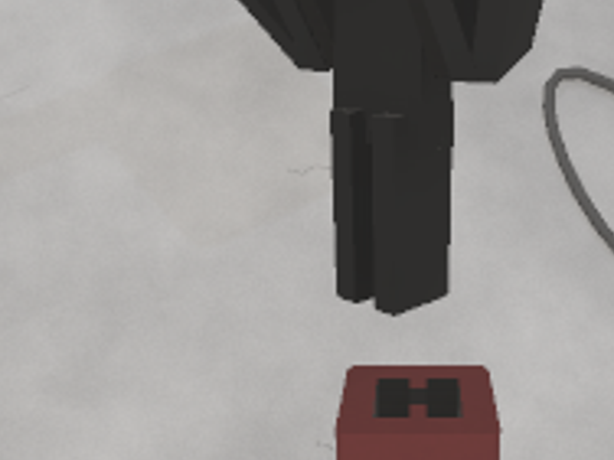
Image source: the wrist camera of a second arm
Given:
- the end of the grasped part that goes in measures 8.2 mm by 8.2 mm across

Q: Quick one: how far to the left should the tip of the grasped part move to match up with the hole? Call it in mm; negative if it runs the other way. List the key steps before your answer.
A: Tip at (392, 297), hole at (417, 396)
Gap along the axis ≈ 11.2 mm
Pushed straight in, it lands at (394, 394)
Its miss has a component of 23.7 px to the left
Scale that way ≈ 9.2 px/mm
Offset = 23.7 / 9.2 = 2.6 mm
So: -2.6
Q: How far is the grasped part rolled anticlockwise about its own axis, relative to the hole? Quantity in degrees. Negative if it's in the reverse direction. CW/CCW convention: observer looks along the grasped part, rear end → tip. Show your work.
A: Across its tip, its midline runs from (366, 288) to (421, 306)
Matched to the hole, that would run from (355, 297) to (430, 297)
So it's rolled about 42° clockwise
So: -42
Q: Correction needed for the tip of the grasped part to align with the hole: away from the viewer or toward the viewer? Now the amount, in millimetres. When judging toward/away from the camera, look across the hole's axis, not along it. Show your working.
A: Tip at (392, 297), hole at (417, 396)
Gap along the axis ≈ 11.2 mm
Pushed straight in, it lands at (394, 394)
Its miss has a component of 3.0 px away from the viewer
Scale that way ≈ 4.12 px/mm
Offset = 3.0 / 4.12 = 0.7 mm
So: Toward, 0.7 mm
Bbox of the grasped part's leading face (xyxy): [339, 281, 445, 314]
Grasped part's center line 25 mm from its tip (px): (391, 40)
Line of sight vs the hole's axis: 63°
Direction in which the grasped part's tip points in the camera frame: [-0.01, 0.93, 0.38]
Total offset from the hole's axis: 2.7 mm
